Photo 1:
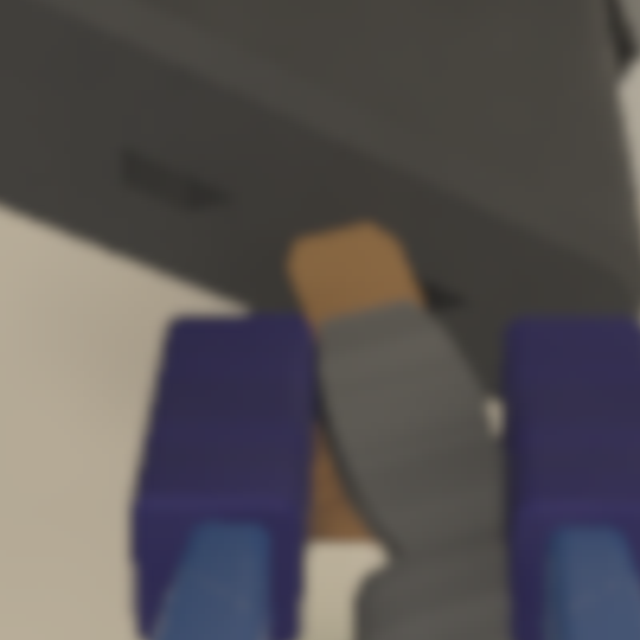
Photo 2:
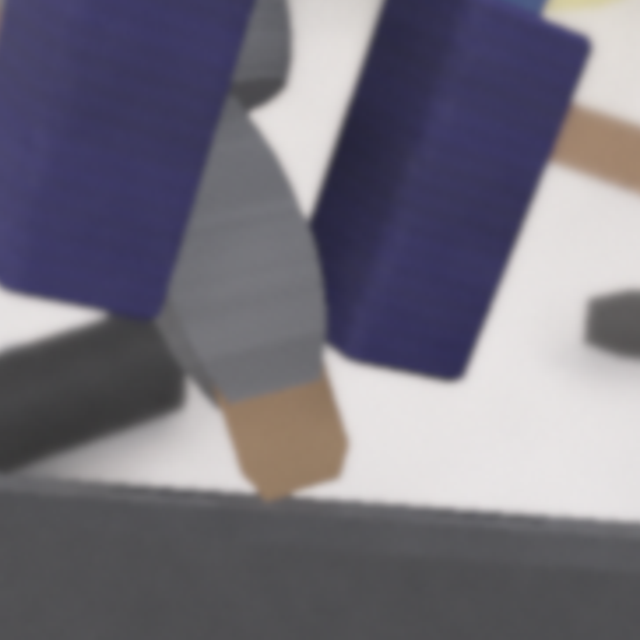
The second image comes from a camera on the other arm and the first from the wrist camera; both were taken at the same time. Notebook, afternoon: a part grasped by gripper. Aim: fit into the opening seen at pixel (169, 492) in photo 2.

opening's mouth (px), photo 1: (409, 291)
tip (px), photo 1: (331, 238)
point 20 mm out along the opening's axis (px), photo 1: (435, 549)
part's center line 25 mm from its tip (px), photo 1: (474, 600)
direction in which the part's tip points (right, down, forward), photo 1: [-0.34, -0.86, 0.37]
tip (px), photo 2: (299, 491)
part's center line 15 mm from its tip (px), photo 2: (219, 236)
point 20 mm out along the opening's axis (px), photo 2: (187, 143)
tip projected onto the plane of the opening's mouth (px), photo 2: (298, 504)
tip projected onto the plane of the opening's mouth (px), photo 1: (330, 229)

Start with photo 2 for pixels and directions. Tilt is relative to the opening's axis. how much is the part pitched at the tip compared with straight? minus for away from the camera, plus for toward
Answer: +4°

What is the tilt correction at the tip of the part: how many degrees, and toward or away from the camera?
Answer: 4° away from the camera

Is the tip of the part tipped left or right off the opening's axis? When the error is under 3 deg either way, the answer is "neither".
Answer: right

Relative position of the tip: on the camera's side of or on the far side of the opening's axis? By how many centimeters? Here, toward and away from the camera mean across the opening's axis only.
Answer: camera's side, 0.3 cm

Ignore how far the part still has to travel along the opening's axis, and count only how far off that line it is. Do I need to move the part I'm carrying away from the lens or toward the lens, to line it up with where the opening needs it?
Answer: I need to move it away from the lens.

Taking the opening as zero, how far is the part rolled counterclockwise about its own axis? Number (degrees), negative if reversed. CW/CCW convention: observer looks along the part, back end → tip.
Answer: 30

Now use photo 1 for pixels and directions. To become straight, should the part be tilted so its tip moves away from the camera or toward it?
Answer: It should be tilted so its tip moves away from the camera.
